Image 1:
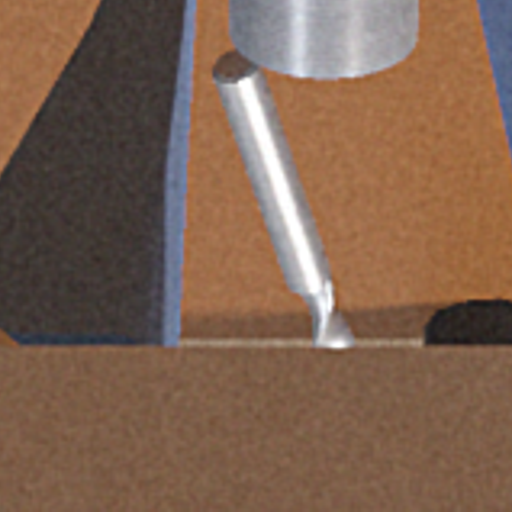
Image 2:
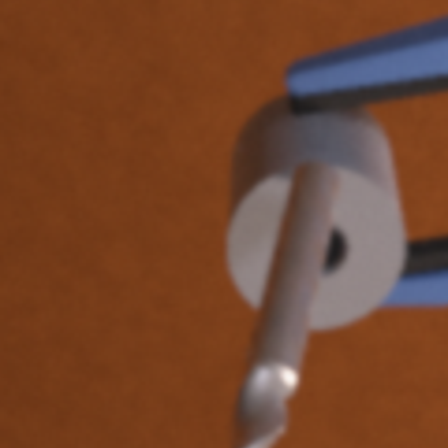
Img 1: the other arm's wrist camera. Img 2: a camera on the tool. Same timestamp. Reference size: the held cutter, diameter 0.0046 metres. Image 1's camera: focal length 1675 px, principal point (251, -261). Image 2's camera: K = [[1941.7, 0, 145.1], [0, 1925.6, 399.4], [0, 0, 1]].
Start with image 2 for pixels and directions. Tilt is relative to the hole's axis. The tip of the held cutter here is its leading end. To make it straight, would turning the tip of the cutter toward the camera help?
No
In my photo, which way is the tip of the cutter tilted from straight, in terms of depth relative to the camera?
Toward the camera
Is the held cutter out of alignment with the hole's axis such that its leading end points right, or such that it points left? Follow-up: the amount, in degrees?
right, 10 degrees
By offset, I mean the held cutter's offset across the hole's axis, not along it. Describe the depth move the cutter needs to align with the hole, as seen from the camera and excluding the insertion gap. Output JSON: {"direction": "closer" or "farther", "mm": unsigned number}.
{"direction": "farther", "mm": 8}
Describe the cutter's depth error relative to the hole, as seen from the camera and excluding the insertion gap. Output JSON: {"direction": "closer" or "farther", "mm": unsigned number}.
{"direction": "closer", "mm": 8}
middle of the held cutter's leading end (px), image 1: (234, 62)
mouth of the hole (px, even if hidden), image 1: (323, 30)
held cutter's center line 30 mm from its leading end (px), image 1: (312, 286)
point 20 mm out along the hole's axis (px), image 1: (319, 221)
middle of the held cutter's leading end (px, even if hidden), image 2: (317, 178)
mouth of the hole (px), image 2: (315, 248)
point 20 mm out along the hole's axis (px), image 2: (321, 334)
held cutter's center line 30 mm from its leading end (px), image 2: (265, 394)
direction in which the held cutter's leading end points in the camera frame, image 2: [0.21, -0.68, 0.71]
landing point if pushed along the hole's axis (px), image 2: (316, 169)
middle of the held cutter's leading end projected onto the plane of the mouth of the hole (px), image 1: (234, 38)
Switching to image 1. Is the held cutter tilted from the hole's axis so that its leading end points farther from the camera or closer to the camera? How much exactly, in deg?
closer, 13 degrees
